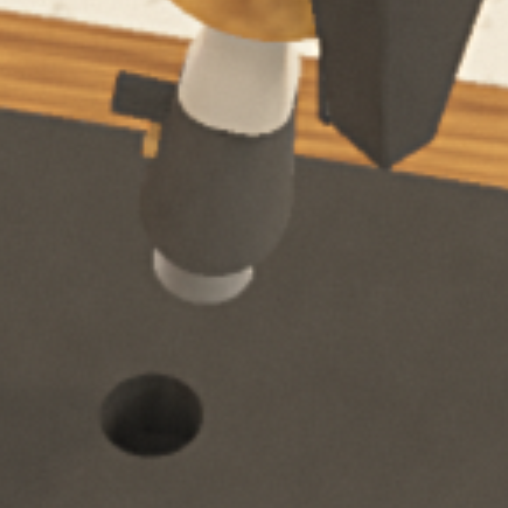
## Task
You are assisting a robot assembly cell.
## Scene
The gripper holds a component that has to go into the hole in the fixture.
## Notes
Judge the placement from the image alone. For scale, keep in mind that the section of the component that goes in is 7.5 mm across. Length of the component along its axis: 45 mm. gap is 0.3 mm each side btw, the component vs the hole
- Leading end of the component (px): (202, 267)
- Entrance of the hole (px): (151, 415)
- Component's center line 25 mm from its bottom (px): (248, 35)
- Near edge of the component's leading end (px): (203, 305)
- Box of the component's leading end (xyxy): [153, 230, 250, 305]
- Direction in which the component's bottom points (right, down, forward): [-0.11, 0.62, 0.78]
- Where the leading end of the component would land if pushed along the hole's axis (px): (204, 367)
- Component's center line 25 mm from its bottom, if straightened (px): (195, 38)
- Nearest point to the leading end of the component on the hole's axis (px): (146, 316)

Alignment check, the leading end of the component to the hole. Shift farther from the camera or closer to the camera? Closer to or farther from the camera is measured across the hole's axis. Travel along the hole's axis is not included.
Closer

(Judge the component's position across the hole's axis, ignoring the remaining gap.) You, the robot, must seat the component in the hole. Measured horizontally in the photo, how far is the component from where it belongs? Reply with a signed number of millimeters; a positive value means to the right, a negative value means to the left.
+4.3 mm

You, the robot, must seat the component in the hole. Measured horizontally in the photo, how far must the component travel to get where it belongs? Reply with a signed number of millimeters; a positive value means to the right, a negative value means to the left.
-4.3 mm

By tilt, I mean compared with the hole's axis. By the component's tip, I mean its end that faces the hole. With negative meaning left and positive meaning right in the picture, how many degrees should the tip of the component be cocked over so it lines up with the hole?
8°
